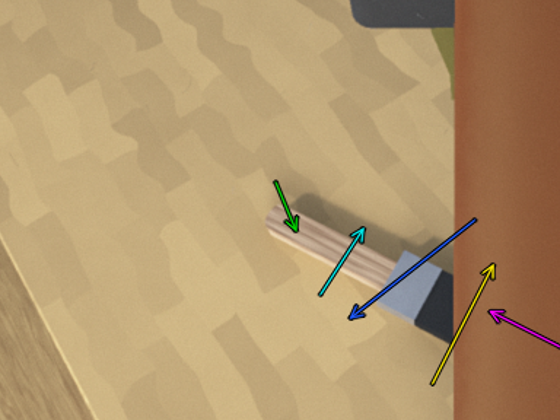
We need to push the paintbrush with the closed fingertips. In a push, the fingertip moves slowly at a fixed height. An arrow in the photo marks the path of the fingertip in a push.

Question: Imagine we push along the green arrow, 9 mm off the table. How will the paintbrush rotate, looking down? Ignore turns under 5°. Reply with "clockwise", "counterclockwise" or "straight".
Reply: counterclockwise
